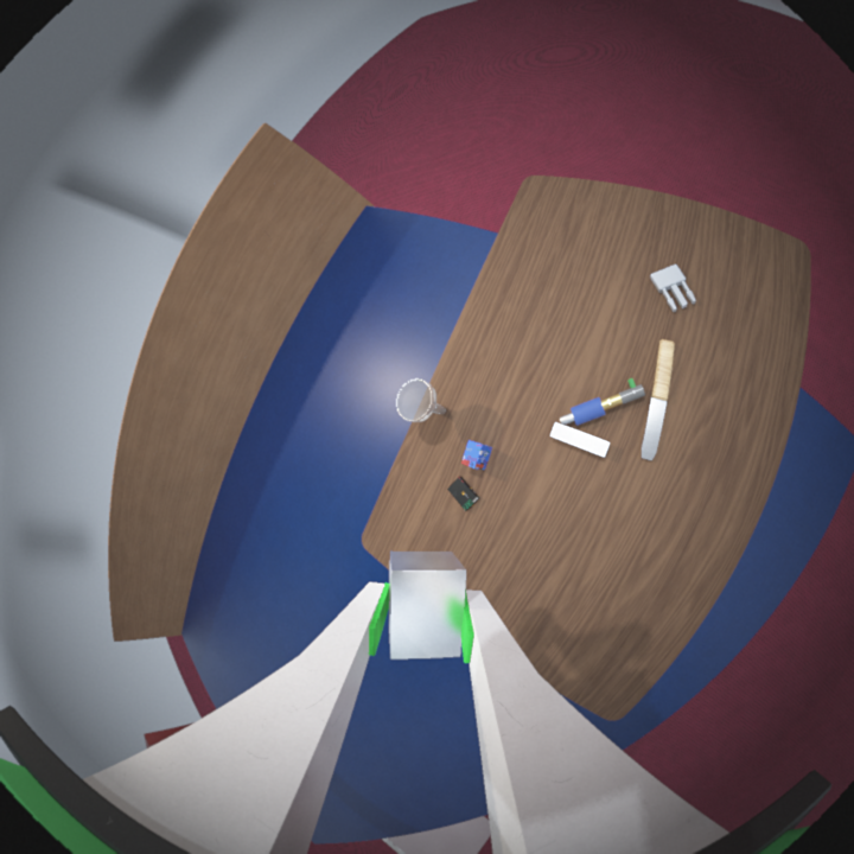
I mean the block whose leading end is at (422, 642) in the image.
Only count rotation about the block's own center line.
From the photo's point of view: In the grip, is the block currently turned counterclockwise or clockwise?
Counterclockwise
